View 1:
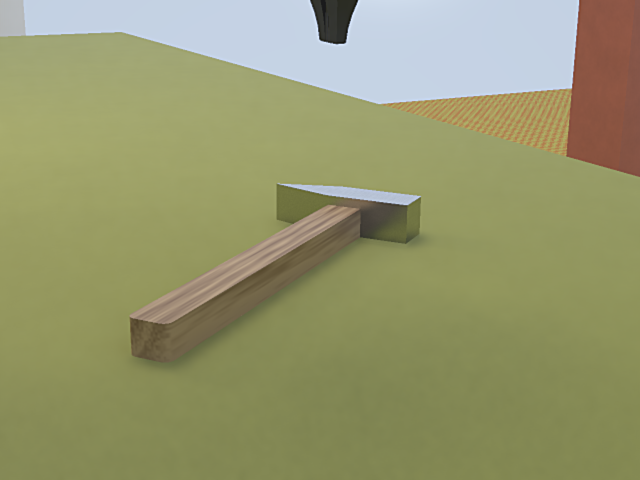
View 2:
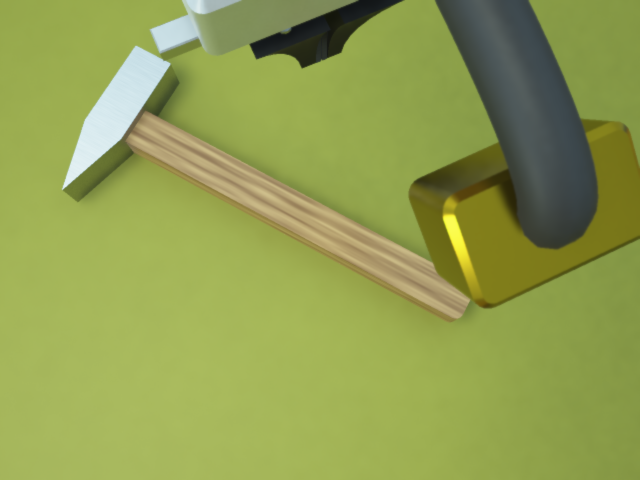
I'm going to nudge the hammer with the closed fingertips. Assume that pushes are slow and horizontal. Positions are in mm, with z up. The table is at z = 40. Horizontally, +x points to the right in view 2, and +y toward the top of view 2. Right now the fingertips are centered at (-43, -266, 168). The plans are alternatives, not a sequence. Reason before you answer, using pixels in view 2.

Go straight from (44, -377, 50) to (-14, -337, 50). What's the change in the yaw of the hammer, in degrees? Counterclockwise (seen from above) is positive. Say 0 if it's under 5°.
Center of mass: (145, 128)
Path: (483, 353) to (373, 280)
The line of the push goes through the center of mass.
That leaves almost no lever to turn it.
Answer: 0

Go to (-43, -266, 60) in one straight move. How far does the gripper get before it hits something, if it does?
Path of the gripper's tip: (318, 56) to (320, 152)
Height above the table: 128 mm to 20 mm
Nothing is in the way.
Answer: All the way
